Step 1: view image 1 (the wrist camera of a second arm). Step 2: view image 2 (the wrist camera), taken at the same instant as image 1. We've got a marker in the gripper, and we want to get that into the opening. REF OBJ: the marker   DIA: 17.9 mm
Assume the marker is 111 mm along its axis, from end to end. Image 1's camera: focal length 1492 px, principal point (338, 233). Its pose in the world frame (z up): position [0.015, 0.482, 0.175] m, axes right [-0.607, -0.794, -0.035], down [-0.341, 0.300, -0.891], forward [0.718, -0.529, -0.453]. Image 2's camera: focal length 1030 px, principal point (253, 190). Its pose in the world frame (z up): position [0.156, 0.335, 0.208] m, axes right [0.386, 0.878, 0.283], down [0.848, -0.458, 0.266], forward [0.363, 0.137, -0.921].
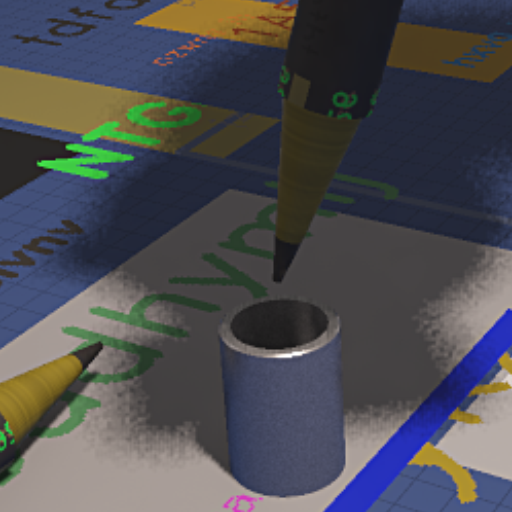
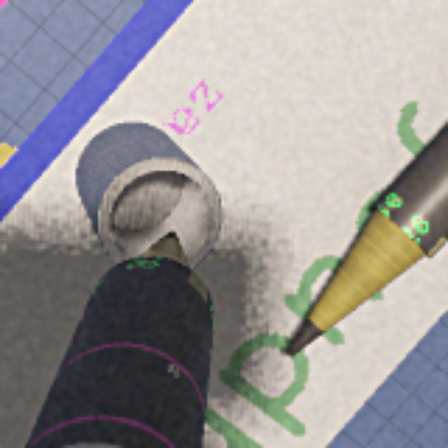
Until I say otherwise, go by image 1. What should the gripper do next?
Tilt the marker's rear end 16° left, pivoting on its leading end. Then slide it straight in.
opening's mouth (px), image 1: (279, 323)
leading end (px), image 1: (277, 280)
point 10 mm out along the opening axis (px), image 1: (276, 278)
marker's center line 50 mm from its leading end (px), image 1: (342, 34)
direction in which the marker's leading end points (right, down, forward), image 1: [-0.25, 0.88, 0.40]
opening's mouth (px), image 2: (161, 220)
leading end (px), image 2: (171, 235)
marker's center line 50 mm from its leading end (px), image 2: (142, 351)
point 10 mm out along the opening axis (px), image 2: (172, 236)
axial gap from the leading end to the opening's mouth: 9.5 mm
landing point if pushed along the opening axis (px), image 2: (161, 220)
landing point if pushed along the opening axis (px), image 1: (279, 323)
